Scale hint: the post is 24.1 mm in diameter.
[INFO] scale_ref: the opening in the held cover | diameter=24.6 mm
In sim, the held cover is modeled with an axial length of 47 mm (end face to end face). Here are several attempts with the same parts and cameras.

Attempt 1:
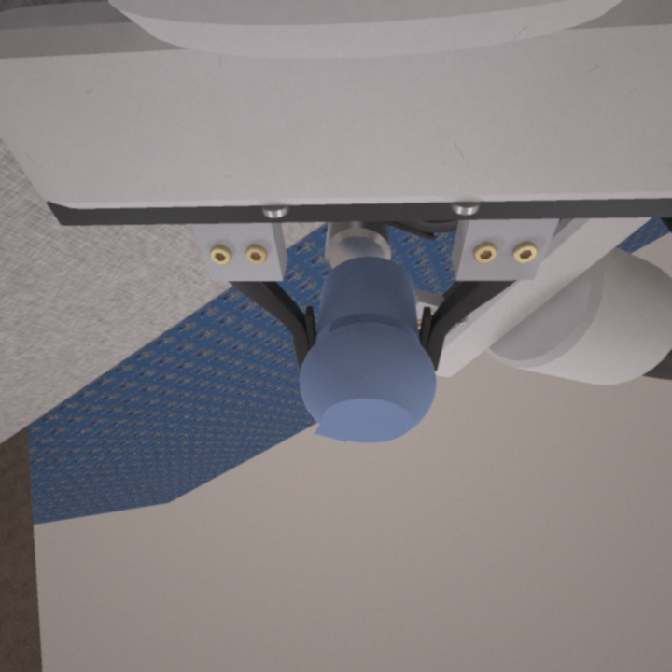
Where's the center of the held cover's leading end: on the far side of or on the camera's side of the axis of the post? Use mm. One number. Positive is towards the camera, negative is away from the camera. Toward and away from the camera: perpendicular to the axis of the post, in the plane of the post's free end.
1.4
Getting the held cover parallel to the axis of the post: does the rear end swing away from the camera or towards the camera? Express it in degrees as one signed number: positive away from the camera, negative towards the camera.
0
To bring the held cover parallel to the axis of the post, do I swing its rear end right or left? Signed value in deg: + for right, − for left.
0
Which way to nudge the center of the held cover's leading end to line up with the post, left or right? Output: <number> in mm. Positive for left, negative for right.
3.8
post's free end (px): (357, 259)
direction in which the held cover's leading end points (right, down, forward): [0.06, -0.75, 0.66]

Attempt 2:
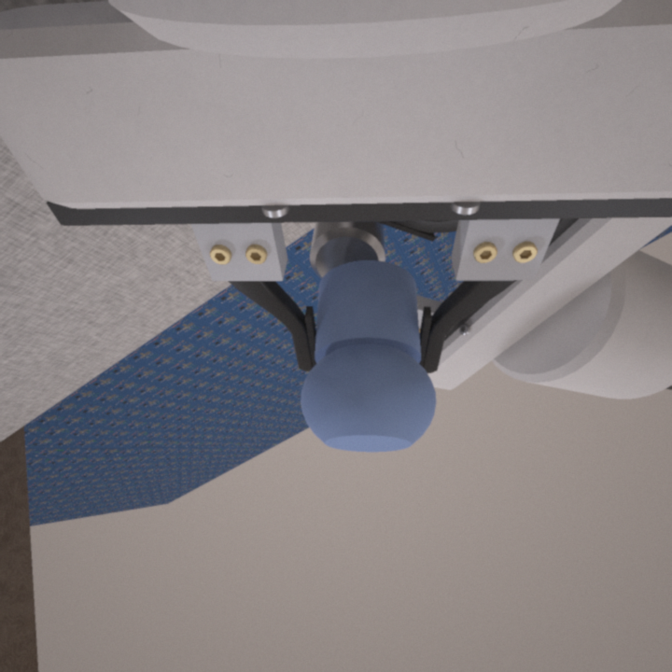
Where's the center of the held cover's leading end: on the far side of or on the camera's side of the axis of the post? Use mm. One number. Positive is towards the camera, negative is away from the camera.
-3.5
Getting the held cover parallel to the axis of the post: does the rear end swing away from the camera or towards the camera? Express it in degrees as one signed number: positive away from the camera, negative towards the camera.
-15
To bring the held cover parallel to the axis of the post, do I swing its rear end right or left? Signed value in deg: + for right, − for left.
-1
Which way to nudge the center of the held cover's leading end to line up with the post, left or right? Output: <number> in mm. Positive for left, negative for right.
6.5
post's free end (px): (347, 263)
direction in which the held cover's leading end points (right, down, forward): [0.03, -0.90, 0.44]
